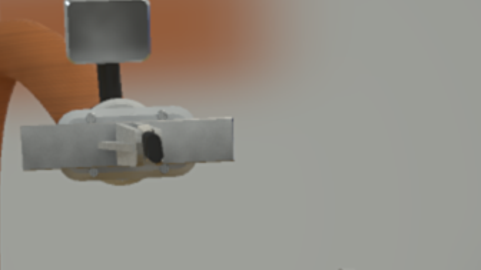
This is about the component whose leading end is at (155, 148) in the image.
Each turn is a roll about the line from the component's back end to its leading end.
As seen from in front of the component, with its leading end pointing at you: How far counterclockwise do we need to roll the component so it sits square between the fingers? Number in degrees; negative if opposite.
-7
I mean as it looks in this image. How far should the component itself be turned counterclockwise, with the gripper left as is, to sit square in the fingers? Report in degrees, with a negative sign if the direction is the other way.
-7
